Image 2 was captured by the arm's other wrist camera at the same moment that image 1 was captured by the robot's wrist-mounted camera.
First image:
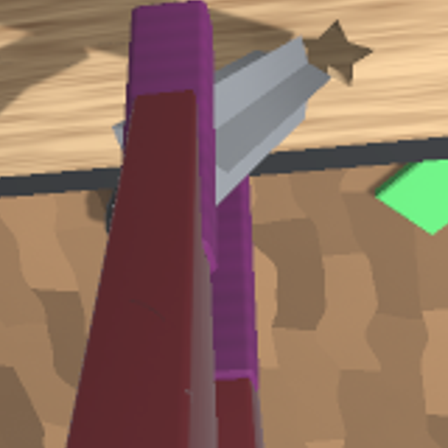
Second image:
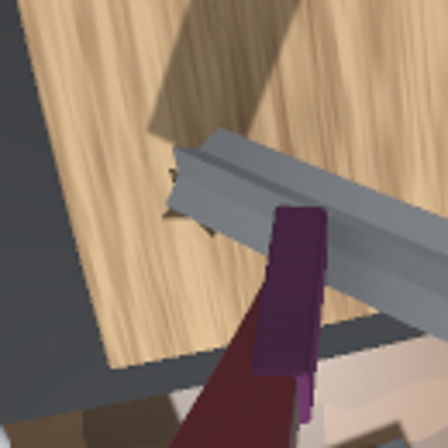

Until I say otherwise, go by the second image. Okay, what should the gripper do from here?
Swing the held piece's tail end 30 degrees to the left and 5 degrees further from the camera, pivoting on its tip. Turn it 5 degrees anticlockwise, as seen from its tail end. Move the held piece 7.2 mm further from the camera. Then slide it straight in.
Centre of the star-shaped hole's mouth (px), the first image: (330, 55)
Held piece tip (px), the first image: (289, 76)
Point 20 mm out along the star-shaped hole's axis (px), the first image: (331, 134)
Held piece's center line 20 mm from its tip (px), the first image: (259, 98)
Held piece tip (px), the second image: (201, 174)
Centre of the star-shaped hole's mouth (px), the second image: (205, 197)
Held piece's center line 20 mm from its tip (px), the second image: (286, 213)
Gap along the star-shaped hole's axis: 4.5 mm
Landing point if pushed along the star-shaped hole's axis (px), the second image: (197, 158)
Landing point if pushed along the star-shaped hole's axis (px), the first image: (290, 60)
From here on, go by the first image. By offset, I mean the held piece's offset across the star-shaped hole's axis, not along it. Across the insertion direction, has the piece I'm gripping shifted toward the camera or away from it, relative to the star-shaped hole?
It has shifted away from the camera.
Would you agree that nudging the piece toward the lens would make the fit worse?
No
